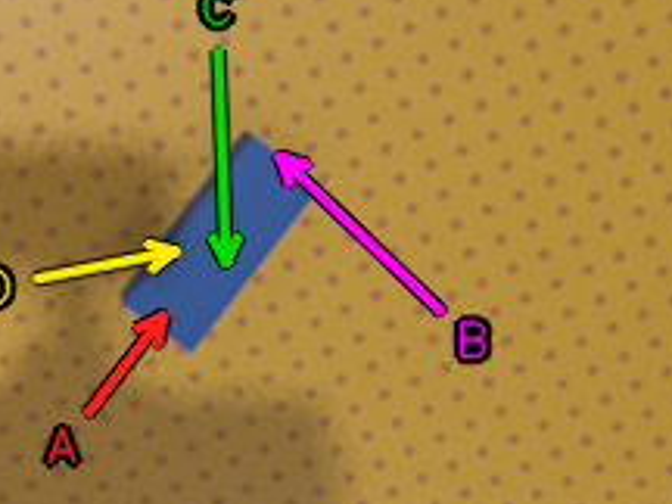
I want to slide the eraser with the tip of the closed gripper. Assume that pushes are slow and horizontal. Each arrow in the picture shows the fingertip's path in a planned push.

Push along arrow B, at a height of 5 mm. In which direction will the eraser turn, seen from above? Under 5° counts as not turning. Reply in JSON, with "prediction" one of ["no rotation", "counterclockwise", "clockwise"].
{"prediction": "counterclockwise"}
